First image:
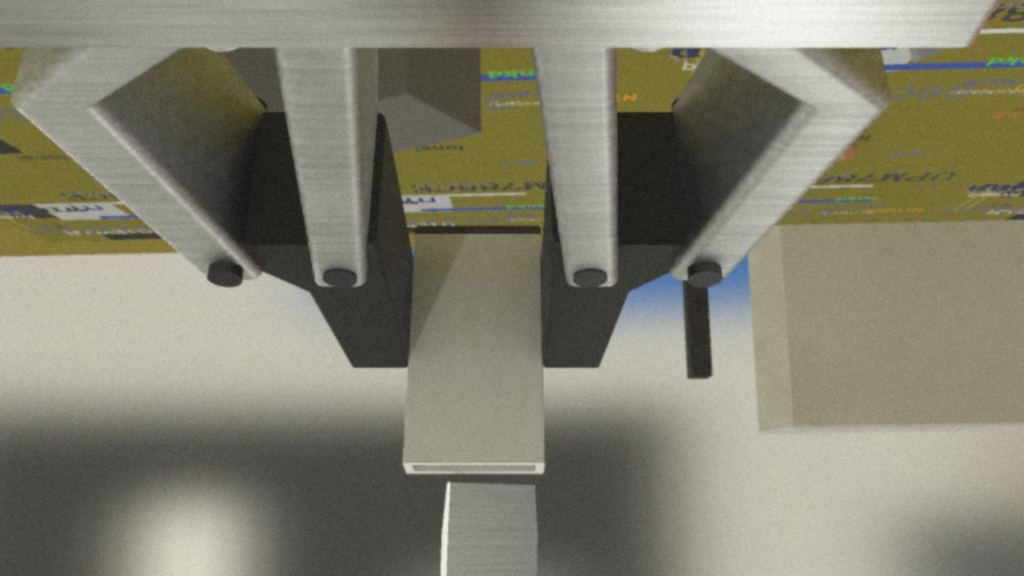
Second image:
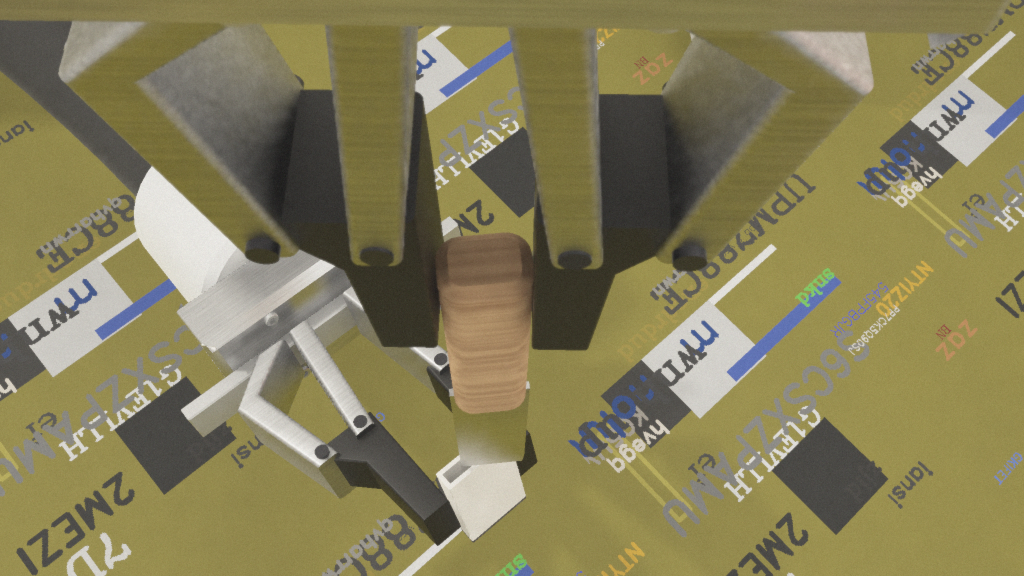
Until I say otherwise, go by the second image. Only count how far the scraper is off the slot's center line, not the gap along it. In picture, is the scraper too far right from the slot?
Yes
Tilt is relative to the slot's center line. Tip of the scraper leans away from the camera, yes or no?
Yes
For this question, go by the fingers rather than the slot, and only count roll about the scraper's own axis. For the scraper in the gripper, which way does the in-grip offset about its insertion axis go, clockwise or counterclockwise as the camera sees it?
counterclockwise
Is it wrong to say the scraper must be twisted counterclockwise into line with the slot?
No
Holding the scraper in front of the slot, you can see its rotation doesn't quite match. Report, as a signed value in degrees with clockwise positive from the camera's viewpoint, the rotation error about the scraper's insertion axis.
+34.7 degrees
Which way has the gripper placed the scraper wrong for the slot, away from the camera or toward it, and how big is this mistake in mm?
Toward the camera, 4.2 mm.
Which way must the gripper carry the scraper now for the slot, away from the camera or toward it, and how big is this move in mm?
Away from the camera, 4.2 mm.
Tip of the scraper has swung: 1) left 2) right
1
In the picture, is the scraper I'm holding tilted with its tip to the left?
Yes
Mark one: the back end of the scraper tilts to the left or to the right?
right
